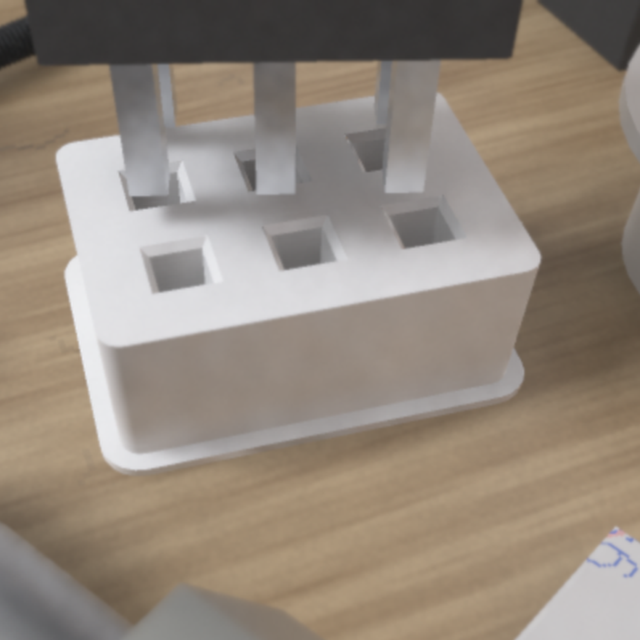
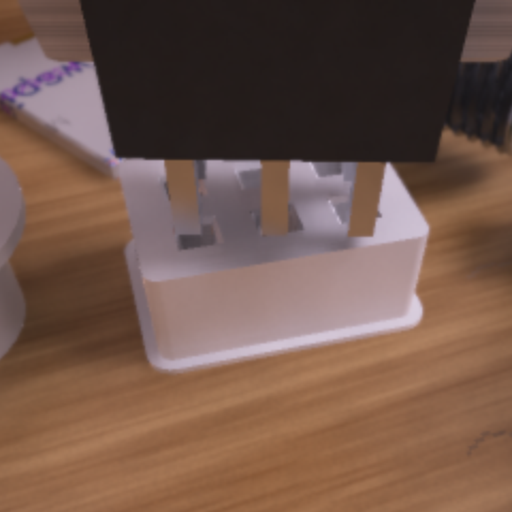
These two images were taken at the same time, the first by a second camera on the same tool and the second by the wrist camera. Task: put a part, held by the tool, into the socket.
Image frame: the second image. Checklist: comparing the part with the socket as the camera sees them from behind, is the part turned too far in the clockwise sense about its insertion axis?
Yes

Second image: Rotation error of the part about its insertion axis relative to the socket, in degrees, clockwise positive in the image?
+15

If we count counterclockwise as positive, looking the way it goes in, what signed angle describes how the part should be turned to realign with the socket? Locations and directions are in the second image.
15°

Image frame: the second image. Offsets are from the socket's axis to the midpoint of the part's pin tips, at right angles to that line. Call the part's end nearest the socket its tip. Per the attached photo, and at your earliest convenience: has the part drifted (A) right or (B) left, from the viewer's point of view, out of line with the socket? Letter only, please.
A

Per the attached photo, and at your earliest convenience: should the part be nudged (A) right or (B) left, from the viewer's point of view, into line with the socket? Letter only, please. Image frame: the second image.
B

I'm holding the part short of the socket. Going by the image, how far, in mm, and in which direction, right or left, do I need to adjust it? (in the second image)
1.1 mm, left

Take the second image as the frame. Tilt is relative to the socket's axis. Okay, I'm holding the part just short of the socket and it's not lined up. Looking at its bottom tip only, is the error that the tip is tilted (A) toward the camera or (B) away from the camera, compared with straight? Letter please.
B

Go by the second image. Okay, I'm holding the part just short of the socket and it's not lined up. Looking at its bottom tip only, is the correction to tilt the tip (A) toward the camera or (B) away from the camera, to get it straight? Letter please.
A

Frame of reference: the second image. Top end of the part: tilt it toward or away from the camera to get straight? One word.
away

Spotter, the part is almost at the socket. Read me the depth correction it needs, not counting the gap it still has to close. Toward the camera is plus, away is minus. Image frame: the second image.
-4.8 mm

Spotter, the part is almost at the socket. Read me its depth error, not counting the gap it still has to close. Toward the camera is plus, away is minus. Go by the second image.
+4.8 mm
